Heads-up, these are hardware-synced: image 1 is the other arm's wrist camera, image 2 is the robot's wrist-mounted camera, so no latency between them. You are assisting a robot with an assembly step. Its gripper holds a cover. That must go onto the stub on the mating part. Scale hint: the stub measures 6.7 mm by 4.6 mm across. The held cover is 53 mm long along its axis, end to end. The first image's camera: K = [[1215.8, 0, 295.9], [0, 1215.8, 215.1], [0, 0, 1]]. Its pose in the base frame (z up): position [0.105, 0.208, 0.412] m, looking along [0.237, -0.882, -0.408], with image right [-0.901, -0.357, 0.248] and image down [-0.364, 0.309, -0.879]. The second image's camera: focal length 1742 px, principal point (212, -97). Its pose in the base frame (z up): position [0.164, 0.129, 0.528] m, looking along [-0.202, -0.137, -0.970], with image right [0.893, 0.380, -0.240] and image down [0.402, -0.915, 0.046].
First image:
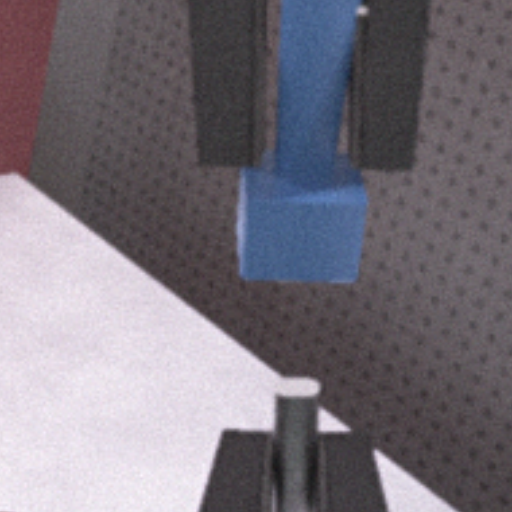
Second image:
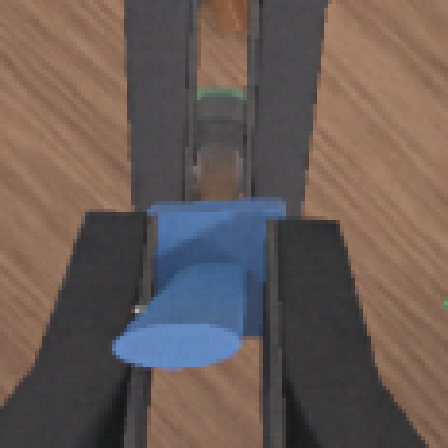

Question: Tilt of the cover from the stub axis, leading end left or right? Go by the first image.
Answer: Left

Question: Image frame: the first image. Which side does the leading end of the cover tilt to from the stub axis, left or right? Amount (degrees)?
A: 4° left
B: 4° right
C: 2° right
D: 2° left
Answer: A

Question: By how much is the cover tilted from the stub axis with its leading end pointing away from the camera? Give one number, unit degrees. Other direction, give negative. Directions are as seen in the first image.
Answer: 6

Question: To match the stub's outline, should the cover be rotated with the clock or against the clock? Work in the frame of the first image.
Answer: with

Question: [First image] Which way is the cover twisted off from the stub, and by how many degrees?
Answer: Counterclockwise, 5°

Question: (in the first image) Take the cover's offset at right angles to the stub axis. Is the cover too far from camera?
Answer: No

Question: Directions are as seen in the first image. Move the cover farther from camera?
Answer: Yes

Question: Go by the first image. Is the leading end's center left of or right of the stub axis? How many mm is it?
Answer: 0 mm
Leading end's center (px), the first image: (295, 254)
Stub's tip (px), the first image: (296, 387)
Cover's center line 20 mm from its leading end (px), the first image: (309, 121)
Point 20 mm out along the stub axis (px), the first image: (298, 263)
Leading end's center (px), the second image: (220, 259)
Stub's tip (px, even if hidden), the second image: (217, 229)
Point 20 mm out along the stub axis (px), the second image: (216, 268)
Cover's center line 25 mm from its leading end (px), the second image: (203, 294)
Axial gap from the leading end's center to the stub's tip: 22 mm
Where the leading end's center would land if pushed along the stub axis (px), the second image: (221, 217)
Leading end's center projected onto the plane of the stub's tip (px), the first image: (293, 393)

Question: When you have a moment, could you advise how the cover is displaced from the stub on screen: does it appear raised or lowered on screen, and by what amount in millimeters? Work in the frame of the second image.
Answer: Raised, 2 mm

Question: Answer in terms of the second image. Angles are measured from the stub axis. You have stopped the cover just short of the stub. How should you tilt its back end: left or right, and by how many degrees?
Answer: Right, 4°

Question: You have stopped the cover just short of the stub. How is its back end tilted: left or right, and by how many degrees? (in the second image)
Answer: Left, 4°

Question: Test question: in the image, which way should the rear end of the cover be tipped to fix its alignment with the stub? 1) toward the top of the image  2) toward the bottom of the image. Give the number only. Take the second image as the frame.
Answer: 2

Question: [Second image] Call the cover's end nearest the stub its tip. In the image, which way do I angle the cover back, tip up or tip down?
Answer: Tip up
